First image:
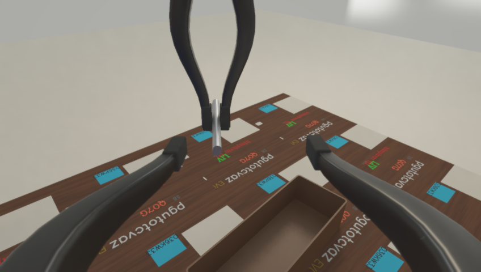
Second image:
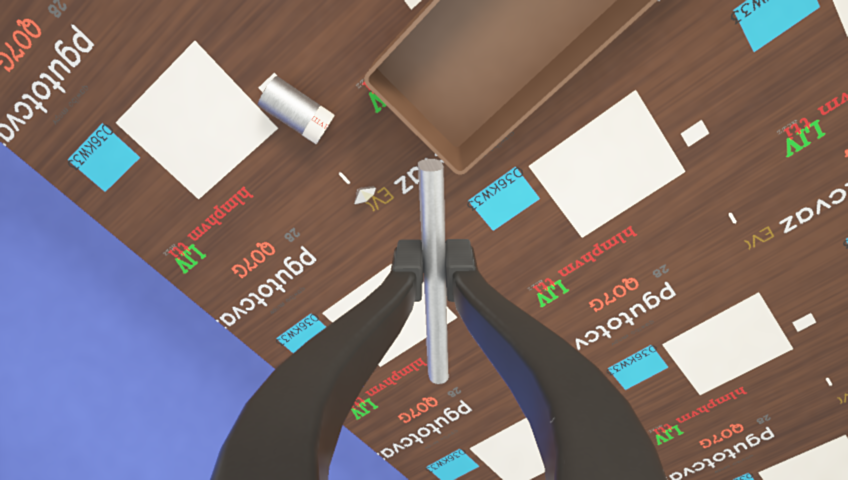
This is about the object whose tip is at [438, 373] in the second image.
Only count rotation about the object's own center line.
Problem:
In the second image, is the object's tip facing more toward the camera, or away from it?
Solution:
away
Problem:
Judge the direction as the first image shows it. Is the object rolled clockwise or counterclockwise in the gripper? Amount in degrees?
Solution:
clockwise, 9.8°
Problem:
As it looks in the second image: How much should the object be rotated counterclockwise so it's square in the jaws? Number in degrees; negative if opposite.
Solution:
-9.8
